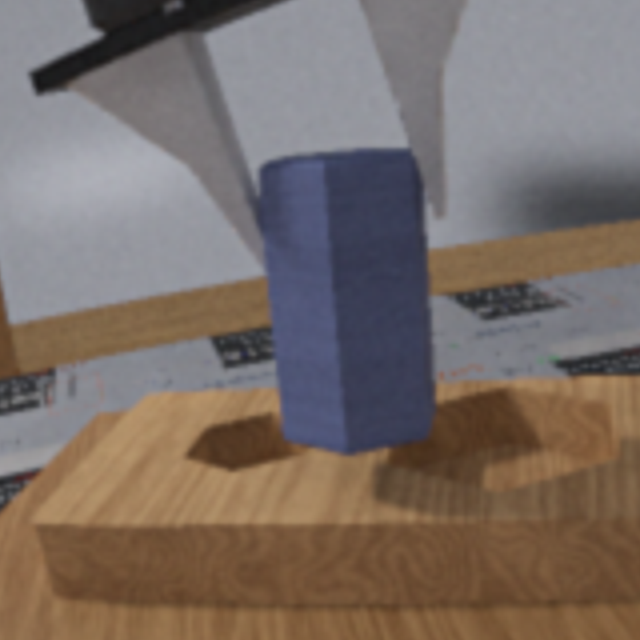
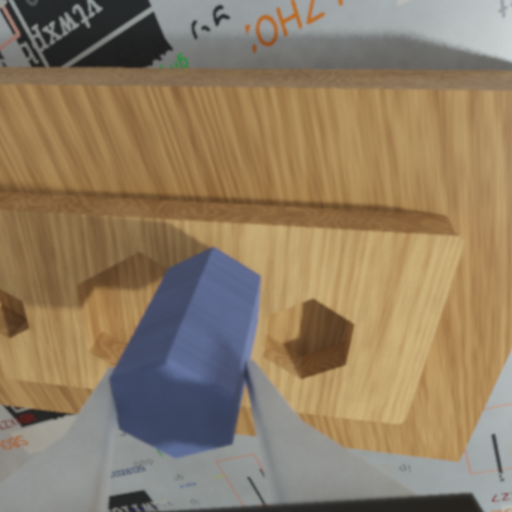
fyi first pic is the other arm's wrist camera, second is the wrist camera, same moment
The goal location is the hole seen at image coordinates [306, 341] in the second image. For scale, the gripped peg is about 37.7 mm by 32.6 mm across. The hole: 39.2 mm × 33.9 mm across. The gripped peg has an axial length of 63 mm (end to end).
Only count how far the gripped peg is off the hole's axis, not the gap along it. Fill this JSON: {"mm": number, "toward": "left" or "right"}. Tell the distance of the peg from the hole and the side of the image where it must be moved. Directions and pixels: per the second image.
{"mm": 37.4, "toward": "right"}

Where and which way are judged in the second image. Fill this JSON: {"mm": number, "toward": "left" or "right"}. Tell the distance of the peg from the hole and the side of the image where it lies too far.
{"mm": 37.4, "toward": "left"}

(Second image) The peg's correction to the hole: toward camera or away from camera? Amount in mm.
Away from camera, 21.9 mm.

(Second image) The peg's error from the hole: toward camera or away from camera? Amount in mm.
Toward camera, 21.9 mm.

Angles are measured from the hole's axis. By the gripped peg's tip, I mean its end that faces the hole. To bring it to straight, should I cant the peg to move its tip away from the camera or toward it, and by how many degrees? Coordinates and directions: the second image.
Tip away from the camera, 3°
